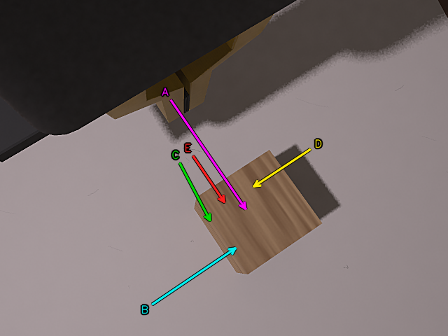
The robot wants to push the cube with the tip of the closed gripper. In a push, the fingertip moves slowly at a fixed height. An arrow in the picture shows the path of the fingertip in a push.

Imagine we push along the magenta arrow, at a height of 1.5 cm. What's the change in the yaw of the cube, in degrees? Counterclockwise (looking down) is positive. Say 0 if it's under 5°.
0

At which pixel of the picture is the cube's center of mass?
(251, 215)

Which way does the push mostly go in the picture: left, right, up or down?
down

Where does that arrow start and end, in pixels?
From (171, 100) to (245, 208)
